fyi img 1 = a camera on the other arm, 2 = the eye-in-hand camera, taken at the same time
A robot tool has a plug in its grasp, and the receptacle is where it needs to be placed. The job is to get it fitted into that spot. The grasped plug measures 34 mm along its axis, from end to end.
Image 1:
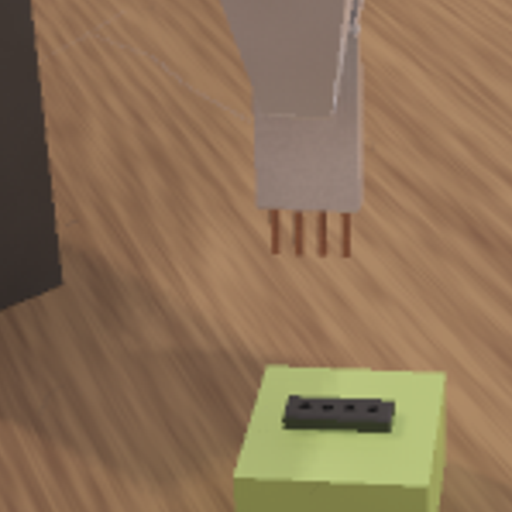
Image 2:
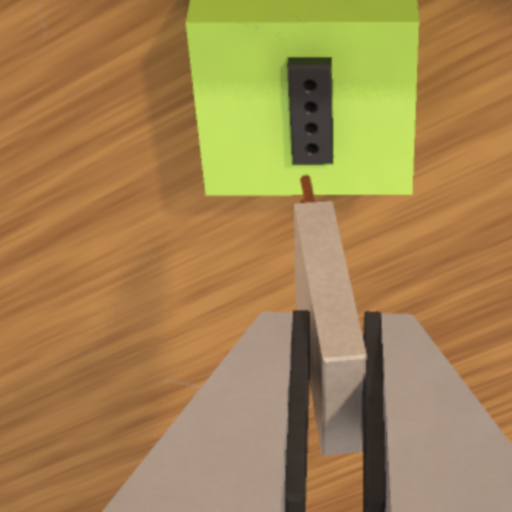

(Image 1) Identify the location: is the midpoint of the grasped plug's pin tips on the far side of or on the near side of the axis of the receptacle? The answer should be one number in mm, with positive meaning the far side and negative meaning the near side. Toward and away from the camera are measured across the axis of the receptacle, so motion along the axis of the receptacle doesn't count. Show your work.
Image 1: tip at (311, 254), receptacle at (338, 407)
Image 2: tip at (305, 213), receptacle at (310, 118)
Let g be the gap along the axis, d the offset away from image 1's camera, and s the offset to the right in image 1
s ≈ -3.4 mm
In image 1 it looks 22.5 mm out along the axis: 0.84 g + 0.54 d = 22.5
In image 2 it looks -0.2 mm across the axis (right is positive): 0.98 d + 0.21 s = -0.2
Solving: g = 26.4 mm, d = 0.5 mm
Answer: 0.5
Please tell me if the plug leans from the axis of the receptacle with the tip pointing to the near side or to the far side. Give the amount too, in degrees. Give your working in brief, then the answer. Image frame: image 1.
If it were straight, the plug would be seen about 62° from end-on
It's seen about 70° from end-on
Its rear end leans 70 - 62 = 8° to the far side, so its tip points to the near side
Answer: near side, 8°
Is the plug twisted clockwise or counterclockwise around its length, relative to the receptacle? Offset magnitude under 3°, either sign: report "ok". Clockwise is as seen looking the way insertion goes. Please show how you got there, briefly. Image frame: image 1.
Across its tip, its midline runs from (272, 253) to (350, 256)
Matched to the receptacle, that would run from (271, 253) to (350, 256)
So it's rolled about 2° clockwise
Answer: ok
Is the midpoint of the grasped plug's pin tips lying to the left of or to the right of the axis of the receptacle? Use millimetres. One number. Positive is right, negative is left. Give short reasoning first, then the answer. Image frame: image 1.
Tip at (311, 254), receptacle at (338, 407)
Gap along the axis ≈ 26.4 mm
Pushed straight in, it lands at (316, 406)
Its miss has a component of 21.8 px left
Scale that way ≈ 6.5 px/mm
Offset = 21.8 / 6.5 = 3.4 mm
Answer: -3.4
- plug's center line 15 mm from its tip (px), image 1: (309, 157)
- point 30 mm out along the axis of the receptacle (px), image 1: (333, 234)
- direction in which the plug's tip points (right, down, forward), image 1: [0.00, 0.93, 0.37]
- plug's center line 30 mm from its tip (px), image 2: (338, 381)
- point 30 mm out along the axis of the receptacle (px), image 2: (305, 253)
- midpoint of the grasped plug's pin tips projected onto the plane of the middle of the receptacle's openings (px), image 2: (310, 97)
